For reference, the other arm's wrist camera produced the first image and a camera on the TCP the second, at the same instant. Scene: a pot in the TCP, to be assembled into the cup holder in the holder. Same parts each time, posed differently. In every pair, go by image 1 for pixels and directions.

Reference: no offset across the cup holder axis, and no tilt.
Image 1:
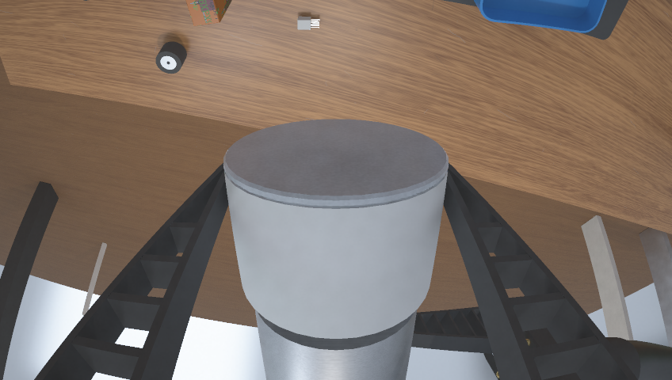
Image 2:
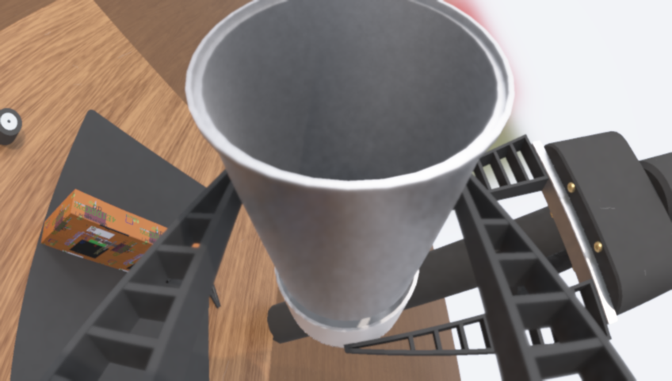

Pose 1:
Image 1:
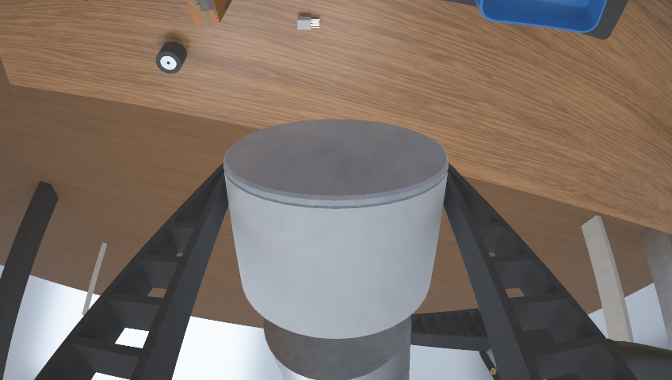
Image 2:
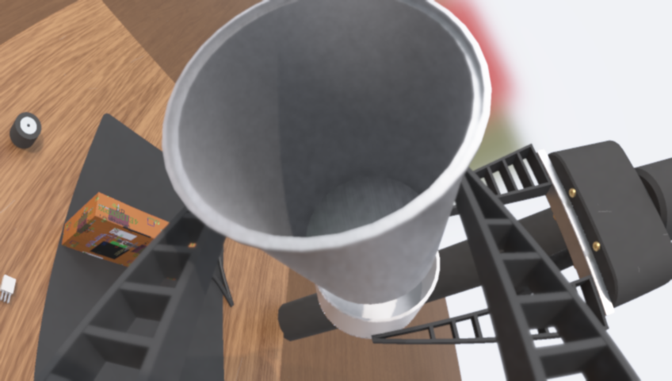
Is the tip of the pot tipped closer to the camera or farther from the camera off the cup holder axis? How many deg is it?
11.2° closer
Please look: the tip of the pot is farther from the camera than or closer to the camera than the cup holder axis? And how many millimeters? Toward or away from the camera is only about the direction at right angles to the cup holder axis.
4.3 mm farther
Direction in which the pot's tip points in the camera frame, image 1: [-0.11, -0.79, -0.60]

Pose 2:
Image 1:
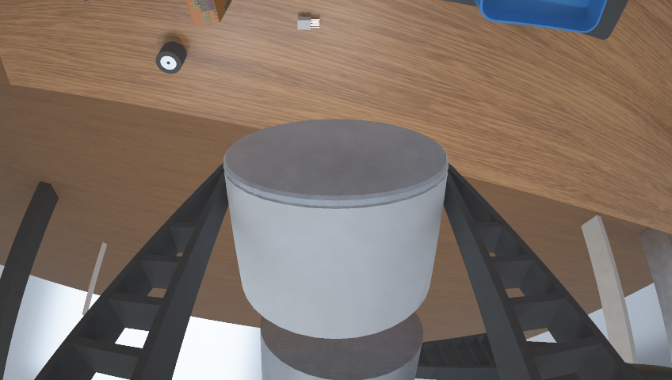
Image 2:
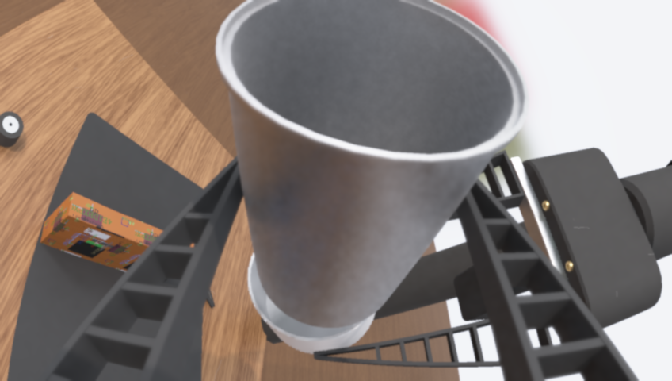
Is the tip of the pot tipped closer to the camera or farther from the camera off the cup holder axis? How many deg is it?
8.8° farther
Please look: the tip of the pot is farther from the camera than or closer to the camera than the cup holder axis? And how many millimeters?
5.8 mm closer
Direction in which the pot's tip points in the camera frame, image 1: [0.05, -0.96, -0.29]

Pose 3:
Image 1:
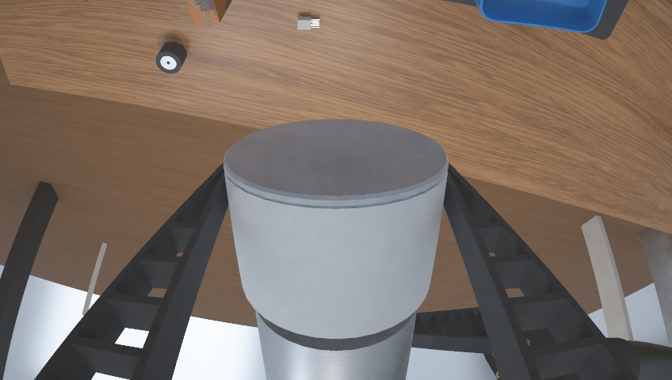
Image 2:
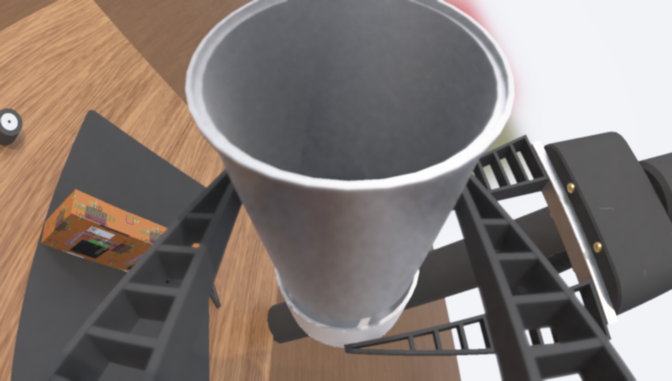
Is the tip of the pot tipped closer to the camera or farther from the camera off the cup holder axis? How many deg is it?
0.0°
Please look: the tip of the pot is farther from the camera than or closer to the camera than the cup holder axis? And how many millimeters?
0.1 mm farther
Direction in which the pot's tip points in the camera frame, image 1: [0.00, -0.90, -0.43]

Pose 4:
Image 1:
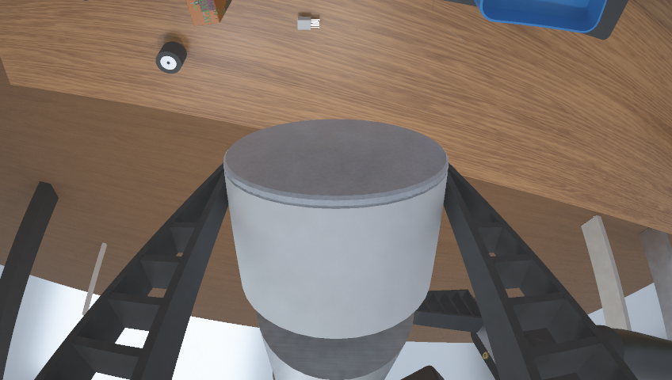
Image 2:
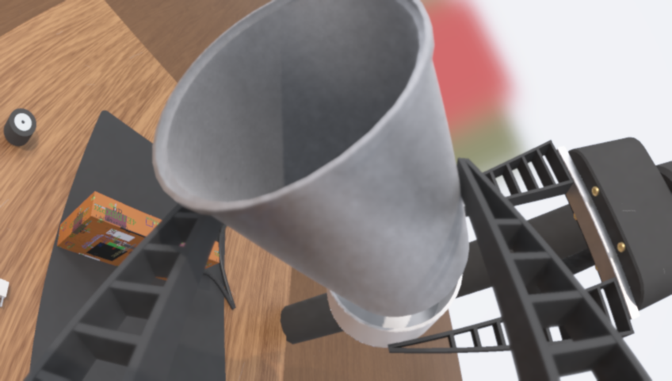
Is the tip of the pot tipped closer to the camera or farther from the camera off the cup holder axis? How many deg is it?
22.1° closer
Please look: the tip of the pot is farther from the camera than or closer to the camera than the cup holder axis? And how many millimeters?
0.3 mm farther
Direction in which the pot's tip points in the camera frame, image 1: [0.05, -0.67, -0.74]
